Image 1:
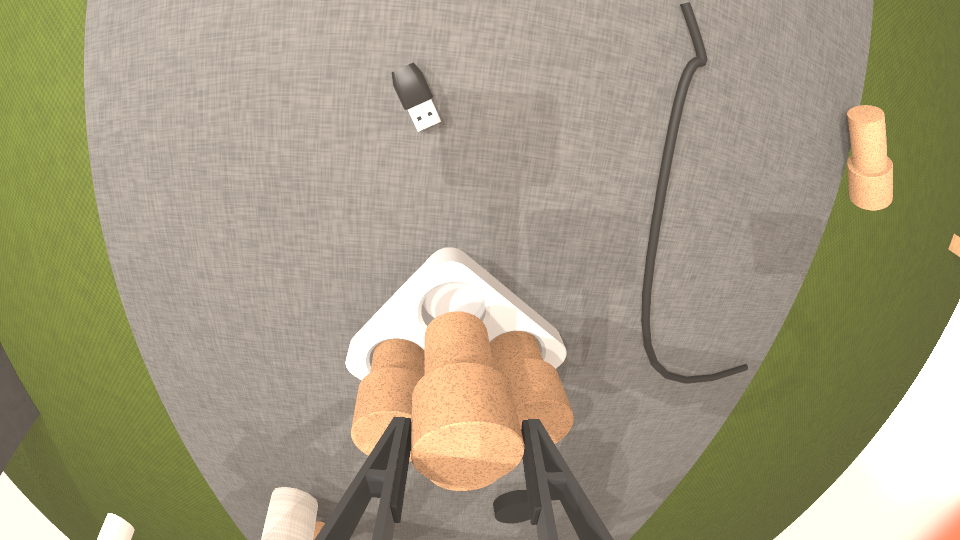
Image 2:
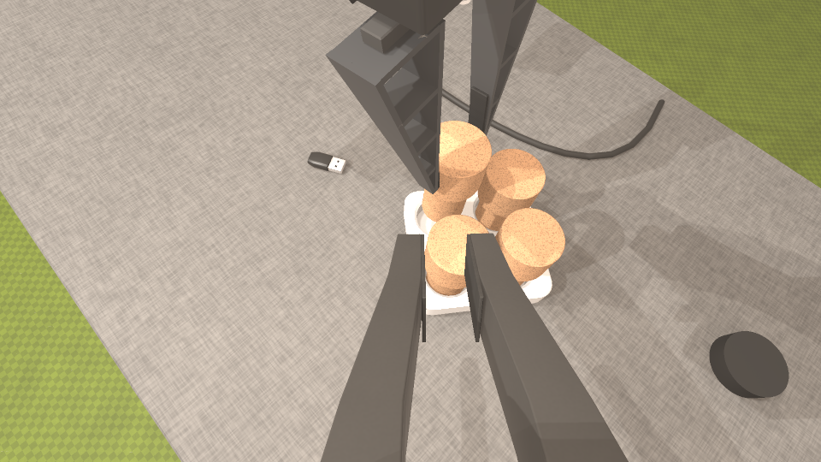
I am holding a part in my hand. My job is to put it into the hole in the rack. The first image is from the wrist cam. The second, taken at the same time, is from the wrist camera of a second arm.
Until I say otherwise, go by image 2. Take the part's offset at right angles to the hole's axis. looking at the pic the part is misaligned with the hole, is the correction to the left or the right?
to the left
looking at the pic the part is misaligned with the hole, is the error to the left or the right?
to the right
